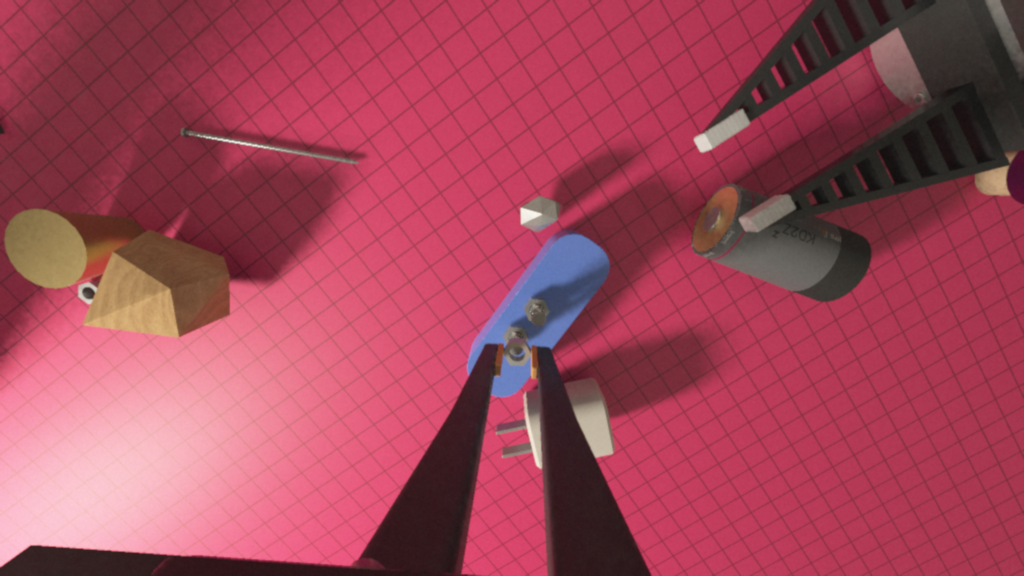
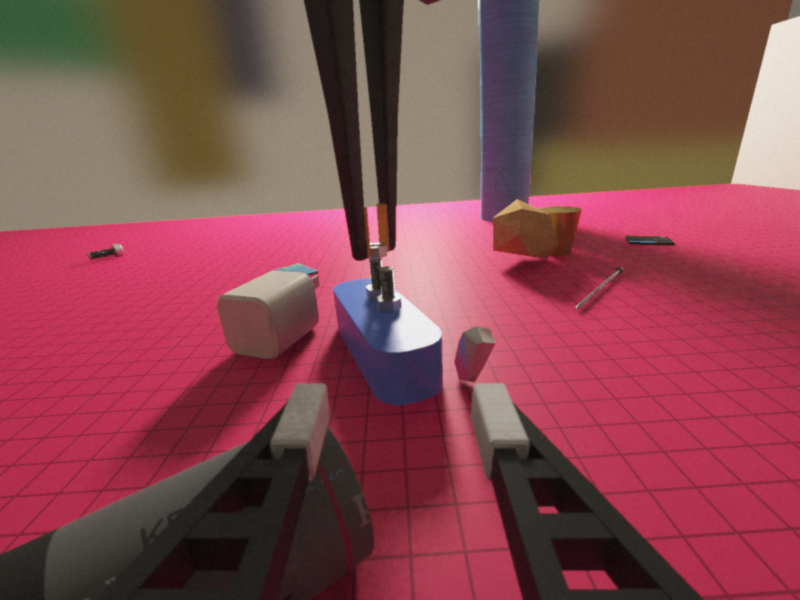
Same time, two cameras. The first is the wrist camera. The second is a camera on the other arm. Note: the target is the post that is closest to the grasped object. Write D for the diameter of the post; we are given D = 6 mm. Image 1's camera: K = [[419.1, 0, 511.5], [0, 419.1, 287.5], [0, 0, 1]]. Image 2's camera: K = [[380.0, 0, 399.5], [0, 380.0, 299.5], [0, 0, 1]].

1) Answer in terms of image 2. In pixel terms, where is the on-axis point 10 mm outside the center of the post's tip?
(373, 237)

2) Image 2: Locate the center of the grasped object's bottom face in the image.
(375, 256)

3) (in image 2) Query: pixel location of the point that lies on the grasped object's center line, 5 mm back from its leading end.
(374, 245)

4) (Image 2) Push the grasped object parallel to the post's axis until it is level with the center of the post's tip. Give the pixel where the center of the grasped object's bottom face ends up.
(375, 259)

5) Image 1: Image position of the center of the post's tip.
(516, 348)

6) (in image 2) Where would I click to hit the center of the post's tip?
(375, 259)

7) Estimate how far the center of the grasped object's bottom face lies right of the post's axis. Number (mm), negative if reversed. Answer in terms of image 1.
0

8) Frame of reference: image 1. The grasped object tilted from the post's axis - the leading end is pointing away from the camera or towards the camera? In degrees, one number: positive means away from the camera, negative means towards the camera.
-1

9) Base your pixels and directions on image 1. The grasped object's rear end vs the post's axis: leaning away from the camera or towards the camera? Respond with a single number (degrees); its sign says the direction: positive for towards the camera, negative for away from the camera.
-1

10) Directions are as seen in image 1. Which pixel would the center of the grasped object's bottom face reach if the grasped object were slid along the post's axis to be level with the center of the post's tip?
(517, 348)

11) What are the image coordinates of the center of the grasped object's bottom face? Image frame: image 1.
(517, 349)
